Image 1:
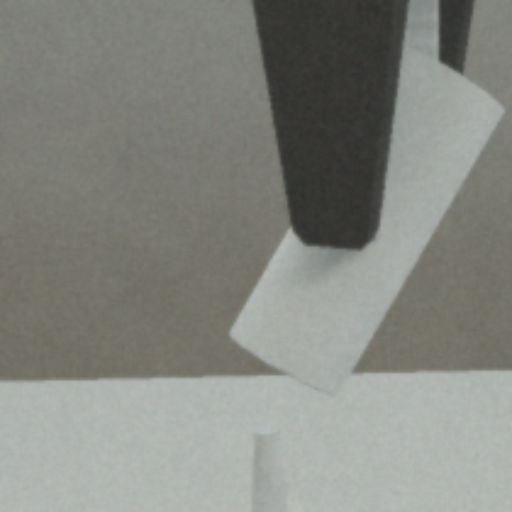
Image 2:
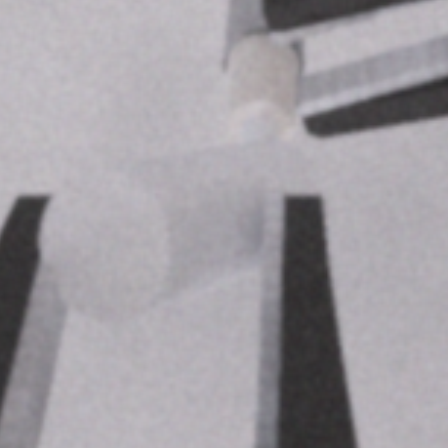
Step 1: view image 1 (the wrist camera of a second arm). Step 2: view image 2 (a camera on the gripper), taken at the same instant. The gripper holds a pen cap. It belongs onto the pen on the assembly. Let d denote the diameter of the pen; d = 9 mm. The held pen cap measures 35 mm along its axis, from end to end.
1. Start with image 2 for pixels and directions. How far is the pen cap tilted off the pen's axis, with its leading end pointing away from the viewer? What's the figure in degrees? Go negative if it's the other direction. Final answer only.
25
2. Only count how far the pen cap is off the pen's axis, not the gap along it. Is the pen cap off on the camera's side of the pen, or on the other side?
the camera's side
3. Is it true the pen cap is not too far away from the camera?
Yes
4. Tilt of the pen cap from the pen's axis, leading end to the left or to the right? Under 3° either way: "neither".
right
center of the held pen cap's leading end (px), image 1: (283, 365)
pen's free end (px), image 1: (266, 429)
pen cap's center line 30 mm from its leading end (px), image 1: (426, 118)
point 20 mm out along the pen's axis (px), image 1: (259, 255)
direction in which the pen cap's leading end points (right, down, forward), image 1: [-0.51, 0.86, 0.09]
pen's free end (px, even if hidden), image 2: (257, 180)
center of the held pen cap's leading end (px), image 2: (271, 200)
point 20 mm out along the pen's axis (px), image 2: (251, 287)
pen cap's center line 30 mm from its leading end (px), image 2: (130, 238)
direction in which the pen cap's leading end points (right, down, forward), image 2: [0.40, 0.04, 0.91]
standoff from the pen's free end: 8.6 mm
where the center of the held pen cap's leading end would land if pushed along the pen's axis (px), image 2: (273, 157)
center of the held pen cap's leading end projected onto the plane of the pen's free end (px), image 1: (285, 439)
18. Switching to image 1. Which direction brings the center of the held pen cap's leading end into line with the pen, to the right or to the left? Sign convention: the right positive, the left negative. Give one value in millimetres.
-2.0
